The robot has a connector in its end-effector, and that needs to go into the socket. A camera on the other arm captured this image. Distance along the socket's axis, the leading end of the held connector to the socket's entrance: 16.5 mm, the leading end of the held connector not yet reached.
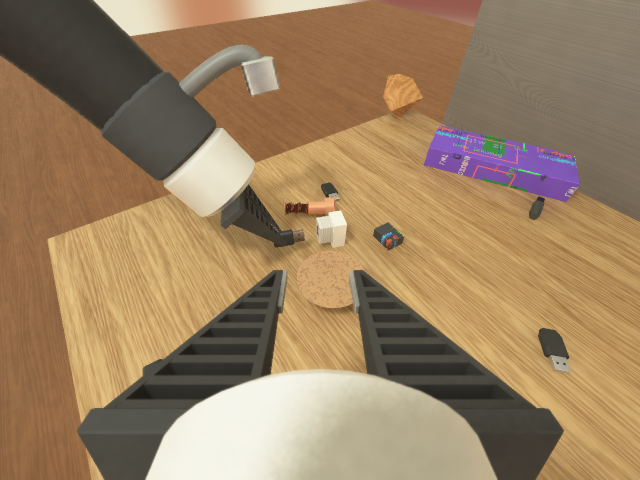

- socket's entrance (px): [317, 231]
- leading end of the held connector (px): [304, 234]
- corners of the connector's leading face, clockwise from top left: [303, 229], [303, 231], [305, 240], [304, 238]
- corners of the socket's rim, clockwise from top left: [317, 225], [318, 228], [318, 236], [317, 233]
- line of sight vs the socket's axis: 80°
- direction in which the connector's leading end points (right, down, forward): [0.97, -0.18, 0.15]
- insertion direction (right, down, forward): [0.97, -0.16, 0.17]
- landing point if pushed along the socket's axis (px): [319, 232]
